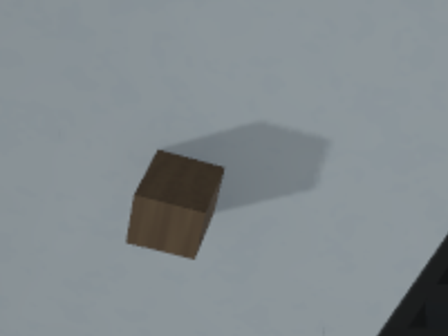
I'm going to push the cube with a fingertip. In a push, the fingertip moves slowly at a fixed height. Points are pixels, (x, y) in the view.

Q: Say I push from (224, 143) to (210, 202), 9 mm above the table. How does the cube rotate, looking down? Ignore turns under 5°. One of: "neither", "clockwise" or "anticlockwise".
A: clockwise
